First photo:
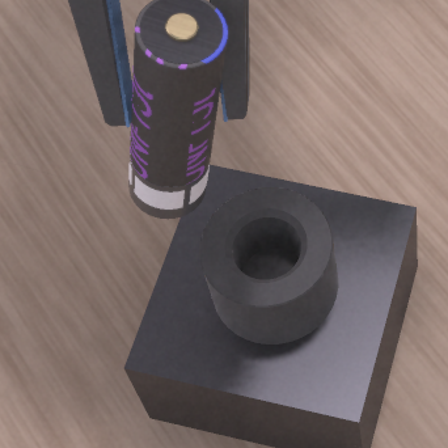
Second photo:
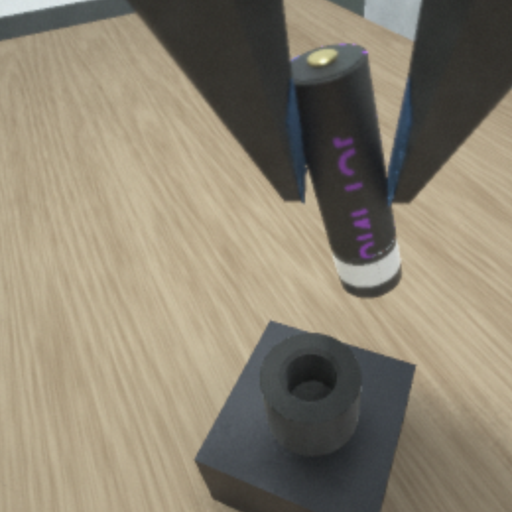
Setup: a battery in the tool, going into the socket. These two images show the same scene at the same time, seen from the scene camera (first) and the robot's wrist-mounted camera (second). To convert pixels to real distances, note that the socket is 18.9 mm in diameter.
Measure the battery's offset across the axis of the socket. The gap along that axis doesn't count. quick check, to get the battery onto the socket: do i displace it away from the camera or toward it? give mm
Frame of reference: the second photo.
toward the camera, 6 mm
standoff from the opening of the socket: 46 mm

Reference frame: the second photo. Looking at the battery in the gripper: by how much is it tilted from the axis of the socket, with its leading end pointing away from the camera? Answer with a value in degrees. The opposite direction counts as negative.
-1
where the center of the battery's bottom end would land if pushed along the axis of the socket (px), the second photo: (363, 362)
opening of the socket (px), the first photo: (266, 245)
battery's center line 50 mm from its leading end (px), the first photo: (177, 70)

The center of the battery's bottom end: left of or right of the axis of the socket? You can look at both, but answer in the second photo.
right
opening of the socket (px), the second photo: (310, 374)
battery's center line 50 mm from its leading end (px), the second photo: (337, 125)

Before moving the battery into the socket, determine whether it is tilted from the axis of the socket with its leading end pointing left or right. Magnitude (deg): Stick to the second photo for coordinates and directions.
right, 12°
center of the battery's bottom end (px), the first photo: (167, 185)
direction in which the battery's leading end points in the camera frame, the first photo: [-0.20, 0.54, 0.82]
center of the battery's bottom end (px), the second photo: (370, 275)
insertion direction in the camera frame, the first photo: [0.01, 0.55, 0.84]
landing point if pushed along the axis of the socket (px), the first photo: (196, 269)
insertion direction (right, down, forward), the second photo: [0.05, 0.73, 0.68]
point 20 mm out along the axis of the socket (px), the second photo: (308, 341)

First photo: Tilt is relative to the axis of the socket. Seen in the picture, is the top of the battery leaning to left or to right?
right
